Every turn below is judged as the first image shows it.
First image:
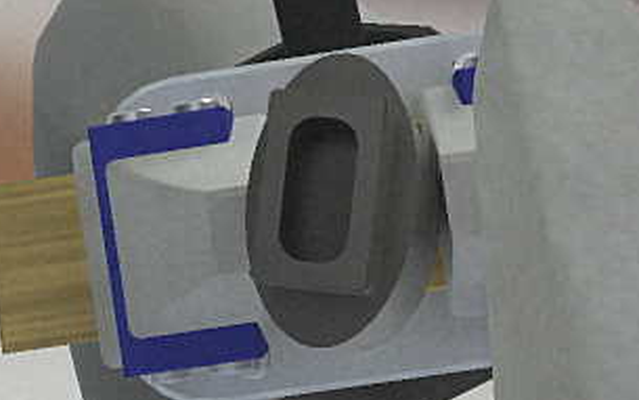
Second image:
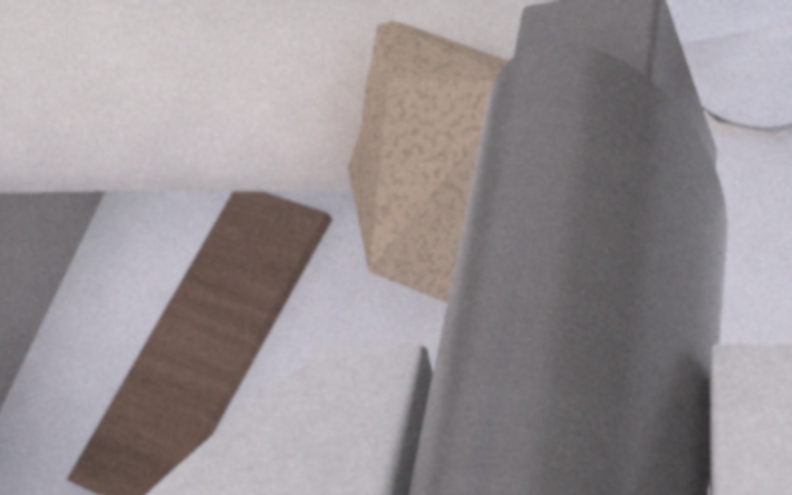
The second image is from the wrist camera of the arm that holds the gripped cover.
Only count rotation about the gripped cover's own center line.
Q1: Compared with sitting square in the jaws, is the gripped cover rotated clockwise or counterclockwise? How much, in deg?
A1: clockwise, 14.9 degrees
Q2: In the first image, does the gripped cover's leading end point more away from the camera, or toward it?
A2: toward
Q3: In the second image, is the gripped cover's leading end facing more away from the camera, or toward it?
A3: away
